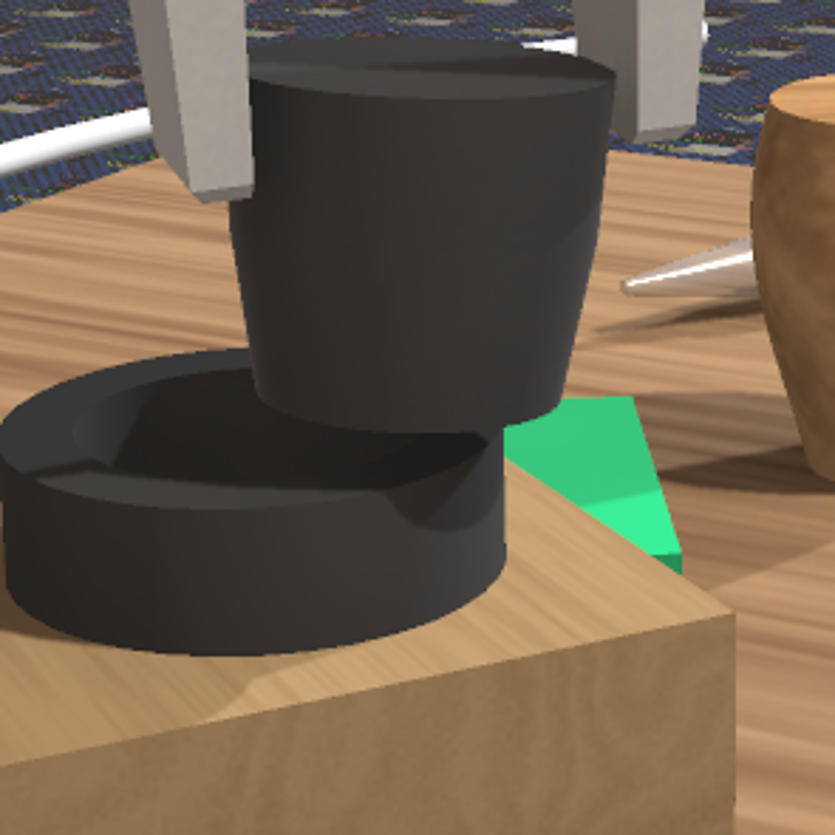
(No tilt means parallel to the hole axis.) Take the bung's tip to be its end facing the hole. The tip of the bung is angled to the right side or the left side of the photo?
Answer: It is angled to the left side.
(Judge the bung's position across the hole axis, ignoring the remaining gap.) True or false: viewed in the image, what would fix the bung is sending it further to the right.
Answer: False
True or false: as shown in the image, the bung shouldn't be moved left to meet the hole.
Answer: False
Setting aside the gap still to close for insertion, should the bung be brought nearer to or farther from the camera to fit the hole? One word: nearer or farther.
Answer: farther
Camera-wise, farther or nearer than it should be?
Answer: Nearer
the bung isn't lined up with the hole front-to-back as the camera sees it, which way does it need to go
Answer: back, away from the camera
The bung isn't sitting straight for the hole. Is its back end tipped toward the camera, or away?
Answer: Away
